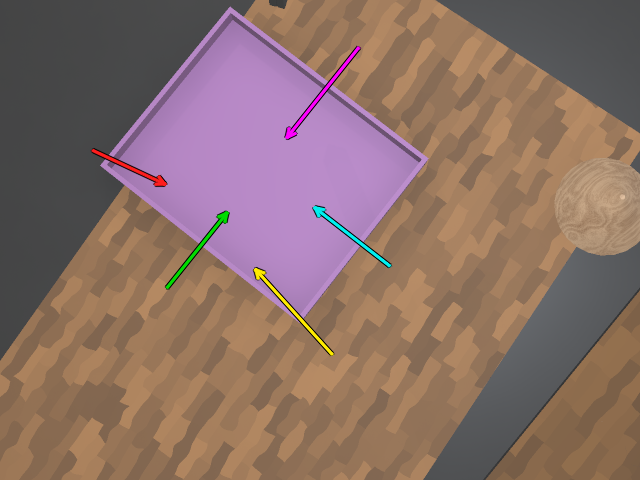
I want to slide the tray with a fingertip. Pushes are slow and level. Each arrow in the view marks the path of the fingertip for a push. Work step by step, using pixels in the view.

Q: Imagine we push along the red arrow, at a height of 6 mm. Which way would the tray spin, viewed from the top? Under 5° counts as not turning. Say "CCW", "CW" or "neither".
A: Center of mass: [265, 165]
Path: [93, 150] to [164, 183]
Looking along the push, its line passes 50 mm right of the center of mass.
Pushing on the right turns it counterclockwise.
Answer: CCW
